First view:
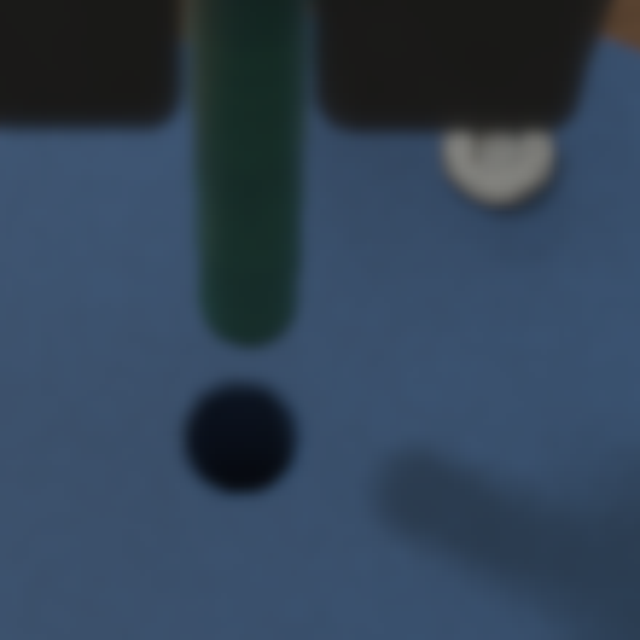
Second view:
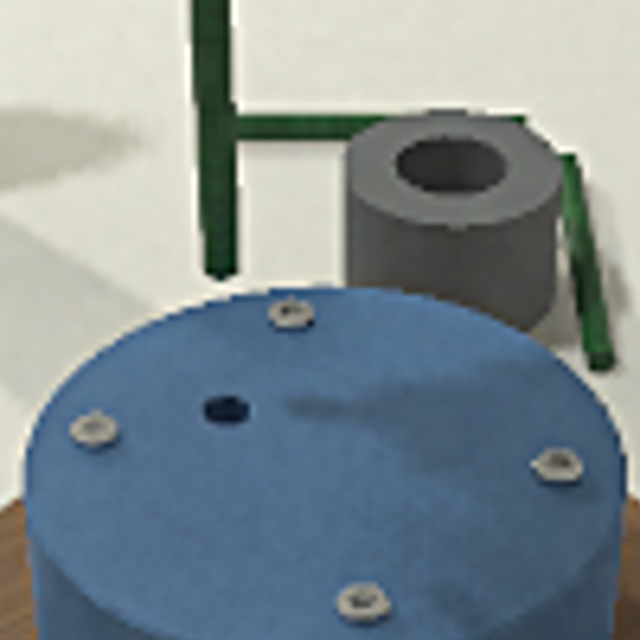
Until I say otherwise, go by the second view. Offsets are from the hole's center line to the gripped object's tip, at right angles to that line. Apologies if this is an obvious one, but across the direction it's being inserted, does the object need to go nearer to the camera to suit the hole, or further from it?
nearer
